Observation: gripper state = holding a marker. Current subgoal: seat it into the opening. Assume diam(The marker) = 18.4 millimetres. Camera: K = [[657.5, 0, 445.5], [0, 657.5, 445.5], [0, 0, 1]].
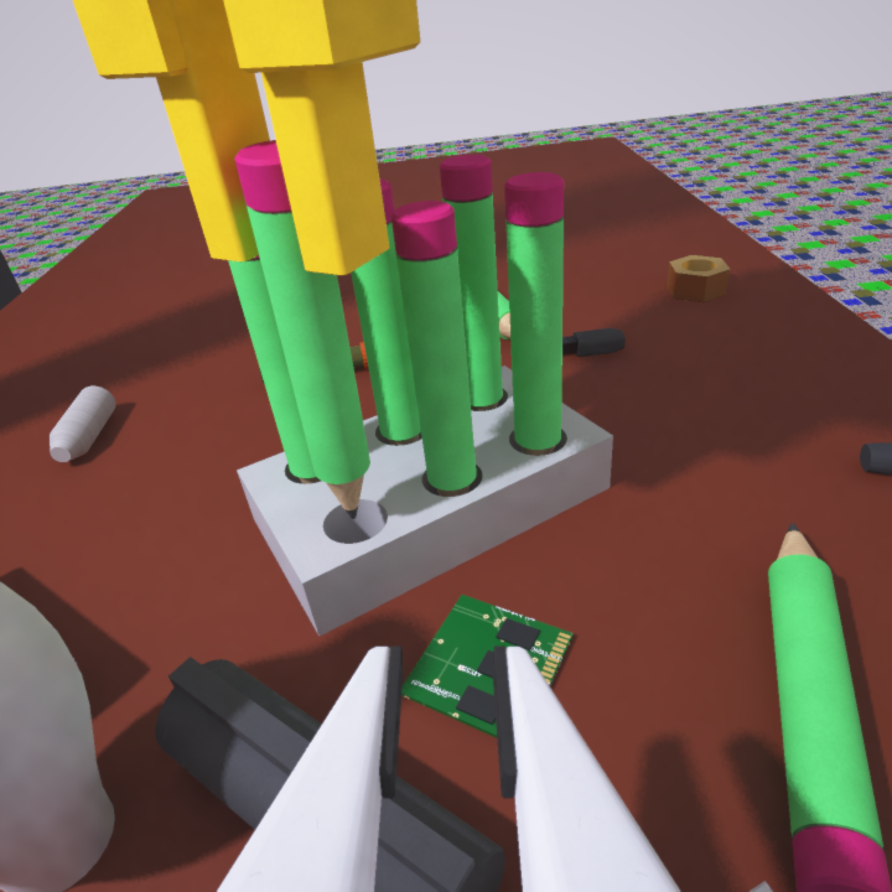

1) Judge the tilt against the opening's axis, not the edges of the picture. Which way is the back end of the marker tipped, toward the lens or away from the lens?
Toward the lens
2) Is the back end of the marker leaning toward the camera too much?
Yes
